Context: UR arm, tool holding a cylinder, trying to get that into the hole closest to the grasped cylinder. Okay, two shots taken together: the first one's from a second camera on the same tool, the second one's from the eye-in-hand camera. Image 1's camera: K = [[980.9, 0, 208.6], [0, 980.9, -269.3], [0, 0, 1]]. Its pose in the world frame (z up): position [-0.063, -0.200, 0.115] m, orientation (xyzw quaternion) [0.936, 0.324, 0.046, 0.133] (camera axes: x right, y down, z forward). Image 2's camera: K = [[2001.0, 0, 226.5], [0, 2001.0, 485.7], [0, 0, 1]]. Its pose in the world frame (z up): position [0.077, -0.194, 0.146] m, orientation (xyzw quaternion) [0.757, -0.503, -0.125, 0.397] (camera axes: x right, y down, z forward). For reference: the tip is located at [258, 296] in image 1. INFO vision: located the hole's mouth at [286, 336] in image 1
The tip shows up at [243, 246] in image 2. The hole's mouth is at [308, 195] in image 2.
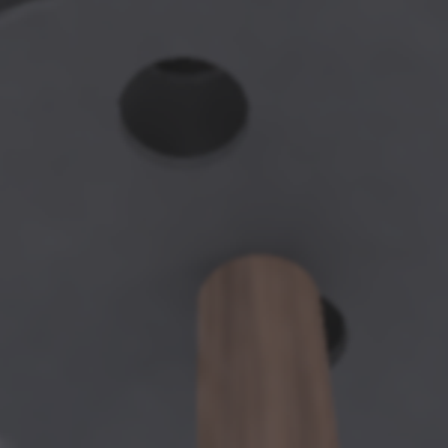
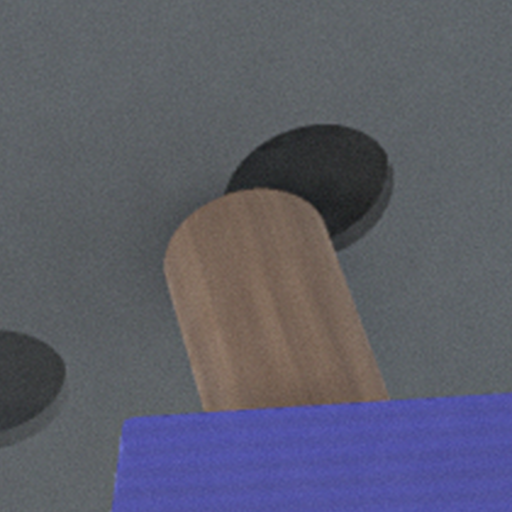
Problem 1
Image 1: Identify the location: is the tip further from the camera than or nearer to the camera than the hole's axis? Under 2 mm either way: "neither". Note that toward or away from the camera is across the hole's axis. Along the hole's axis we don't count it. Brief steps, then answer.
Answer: Image 1: tip at [258, 296], hole at [286, 336]
Image 2: tip at [243, 246], hole at [308, 195]
Let g be the gap along the axis, d the offset away from image 1's camera, and s the offset to the right in image 1
s ≈ -2.7 mm
In image 1 it looks -4.0 mm out along the axis: 0.74 g + 0.67 d + 0.01 s = -4.0
In image 2 it looks -6.3 mm across the axis (right is positive): 1.0 d + 0.05 s = -6.3
Solving: g = 0.2 mm, d = -6.2 mm
Answer: Nearer
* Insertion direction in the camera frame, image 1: [0.00, -0.28, 0.96]
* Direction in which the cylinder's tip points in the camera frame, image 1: [0.00, -0.28, 0.96]
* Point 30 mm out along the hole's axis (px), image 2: [412, 471]
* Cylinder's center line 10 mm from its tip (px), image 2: [271, 331]
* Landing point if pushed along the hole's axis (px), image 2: [243, 245]
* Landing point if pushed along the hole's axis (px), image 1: [258, 294]

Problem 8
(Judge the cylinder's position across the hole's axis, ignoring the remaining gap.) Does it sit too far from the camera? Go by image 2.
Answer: Yes.

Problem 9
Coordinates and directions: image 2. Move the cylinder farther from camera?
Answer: No
